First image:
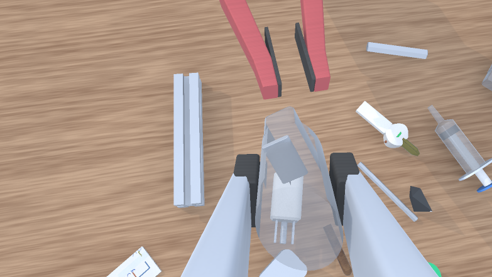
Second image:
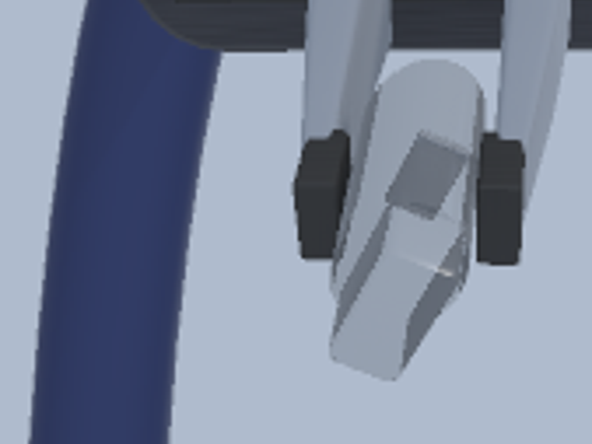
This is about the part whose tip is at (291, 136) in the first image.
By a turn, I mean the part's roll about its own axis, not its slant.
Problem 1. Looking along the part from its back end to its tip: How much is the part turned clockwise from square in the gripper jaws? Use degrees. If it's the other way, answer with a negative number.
-26
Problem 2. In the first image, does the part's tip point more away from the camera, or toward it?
away
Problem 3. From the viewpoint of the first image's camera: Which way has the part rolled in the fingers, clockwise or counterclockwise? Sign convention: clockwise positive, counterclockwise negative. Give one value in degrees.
-26
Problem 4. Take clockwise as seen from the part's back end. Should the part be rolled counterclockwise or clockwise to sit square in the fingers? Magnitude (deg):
clockwise, 26°
